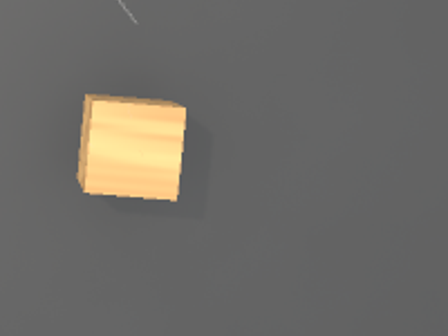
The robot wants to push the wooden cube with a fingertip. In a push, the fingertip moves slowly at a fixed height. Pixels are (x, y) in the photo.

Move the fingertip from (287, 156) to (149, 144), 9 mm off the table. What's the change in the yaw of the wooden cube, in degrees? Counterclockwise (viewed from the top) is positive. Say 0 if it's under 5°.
0
